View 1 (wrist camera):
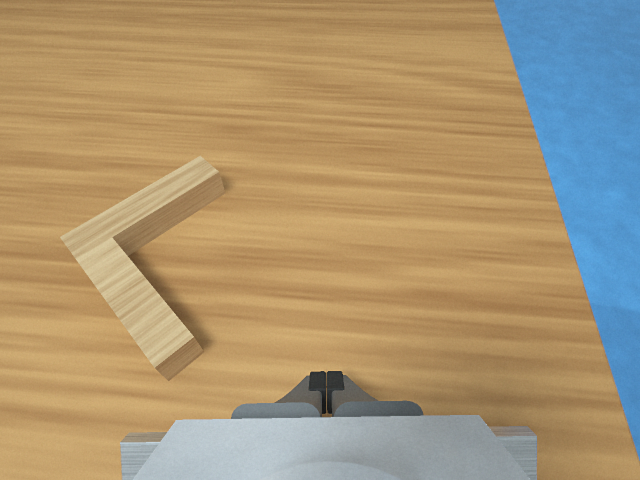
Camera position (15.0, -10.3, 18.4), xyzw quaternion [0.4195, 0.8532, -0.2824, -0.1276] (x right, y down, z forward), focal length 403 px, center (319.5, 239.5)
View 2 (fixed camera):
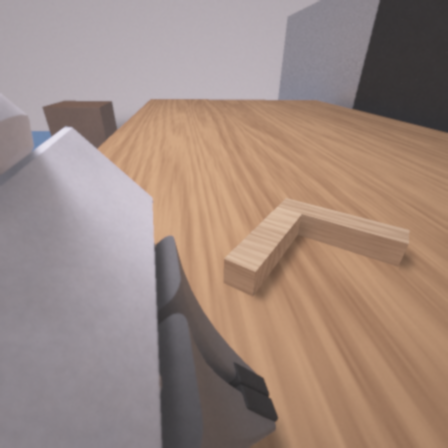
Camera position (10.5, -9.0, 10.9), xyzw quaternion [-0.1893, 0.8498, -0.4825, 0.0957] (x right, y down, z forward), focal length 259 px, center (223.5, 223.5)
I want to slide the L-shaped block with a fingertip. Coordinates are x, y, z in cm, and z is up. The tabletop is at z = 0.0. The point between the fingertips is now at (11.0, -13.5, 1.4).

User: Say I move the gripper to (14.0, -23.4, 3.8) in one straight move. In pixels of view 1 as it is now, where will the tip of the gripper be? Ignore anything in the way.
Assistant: (97, 275)

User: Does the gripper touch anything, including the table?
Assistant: No
